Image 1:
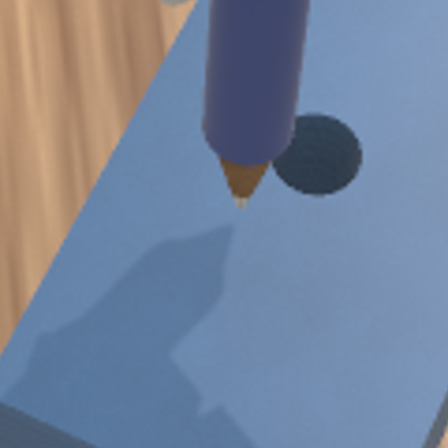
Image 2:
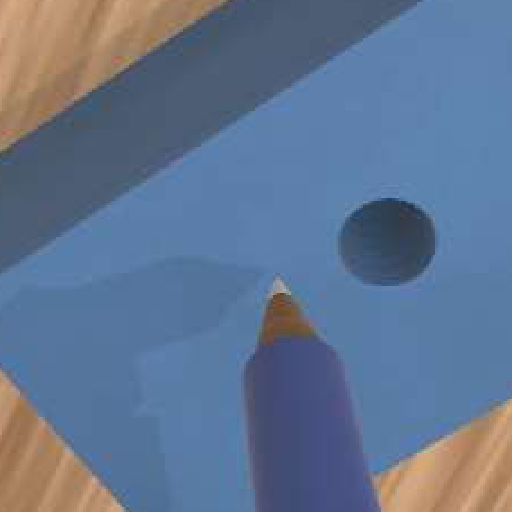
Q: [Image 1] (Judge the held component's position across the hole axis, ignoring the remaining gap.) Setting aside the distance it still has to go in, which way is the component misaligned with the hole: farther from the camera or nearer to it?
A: Nearer
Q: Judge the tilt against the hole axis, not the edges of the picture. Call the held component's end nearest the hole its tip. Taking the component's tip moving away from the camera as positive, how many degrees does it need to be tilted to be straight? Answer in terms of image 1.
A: 2°
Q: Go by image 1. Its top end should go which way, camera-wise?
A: Toward the camera.
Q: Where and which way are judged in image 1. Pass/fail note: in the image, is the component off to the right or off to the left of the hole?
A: Off to the left
